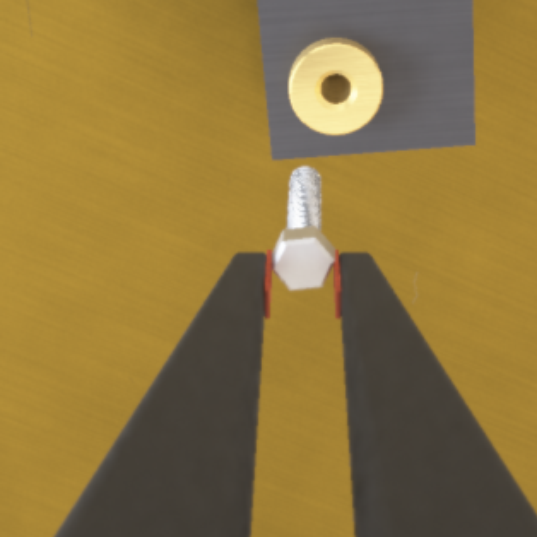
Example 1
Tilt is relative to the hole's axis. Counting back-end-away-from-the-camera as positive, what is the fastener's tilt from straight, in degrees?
4 degrees

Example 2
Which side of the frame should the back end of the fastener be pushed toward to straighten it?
Right

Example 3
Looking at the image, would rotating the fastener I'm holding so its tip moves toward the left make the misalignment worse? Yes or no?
No

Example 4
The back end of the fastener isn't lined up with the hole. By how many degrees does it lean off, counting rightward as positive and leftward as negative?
-2°

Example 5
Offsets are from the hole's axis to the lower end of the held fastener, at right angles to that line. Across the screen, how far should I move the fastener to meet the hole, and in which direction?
8 mm to the right

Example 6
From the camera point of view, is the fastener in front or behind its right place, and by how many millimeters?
Behind, 7 mm
